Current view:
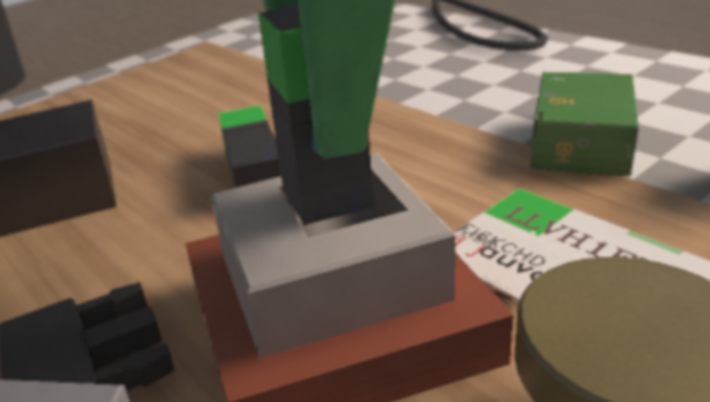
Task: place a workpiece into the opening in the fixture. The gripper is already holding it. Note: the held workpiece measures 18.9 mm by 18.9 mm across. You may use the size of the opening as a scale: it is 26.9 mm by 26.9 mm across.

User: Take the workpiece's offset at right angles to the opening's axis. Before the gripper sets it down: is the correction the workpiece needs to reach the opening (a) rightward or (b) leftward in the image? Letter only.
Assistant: a
